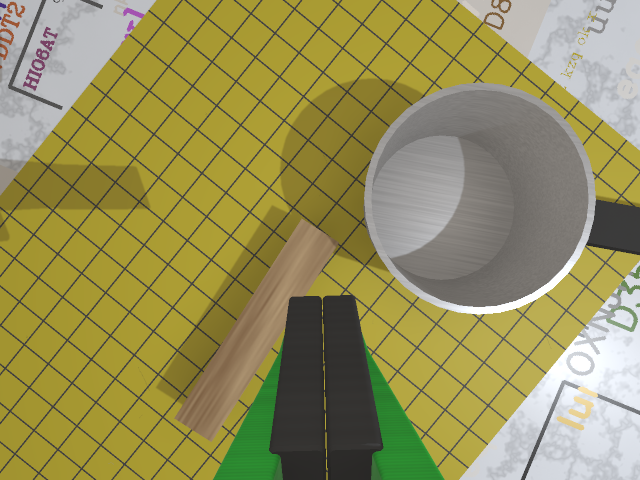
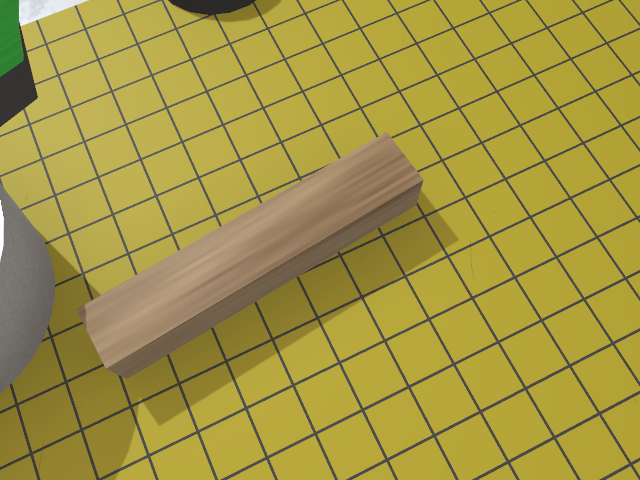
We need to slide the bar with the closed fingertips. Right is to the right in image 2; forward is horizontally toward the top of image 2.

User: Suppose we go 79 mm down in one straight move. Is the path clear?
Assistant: Yes
